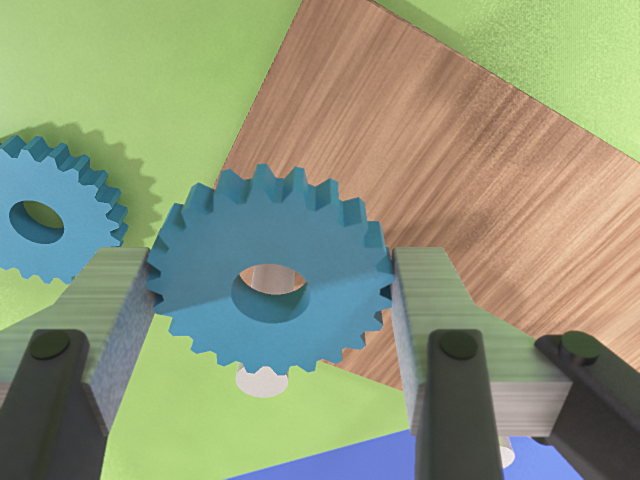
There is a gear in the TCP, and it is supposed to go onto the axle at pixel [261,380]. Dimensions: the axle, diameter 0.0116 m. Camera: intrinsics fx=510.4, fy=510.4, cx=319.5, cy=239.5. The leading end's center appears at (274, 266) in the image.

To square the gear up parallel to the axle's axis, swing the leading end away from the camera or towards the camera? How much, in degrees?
0.4° away

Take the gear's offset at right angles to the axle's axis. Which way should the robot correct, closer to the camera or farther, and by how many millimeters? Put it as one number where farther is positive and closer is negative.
+35.2 mm
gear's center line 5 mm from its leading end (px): (272, 285)
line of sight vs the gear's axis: 39.4°
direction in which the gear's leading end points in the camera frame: [0.00, -0.59, 0.81]
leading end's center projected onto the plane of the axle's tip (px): (275, 255)
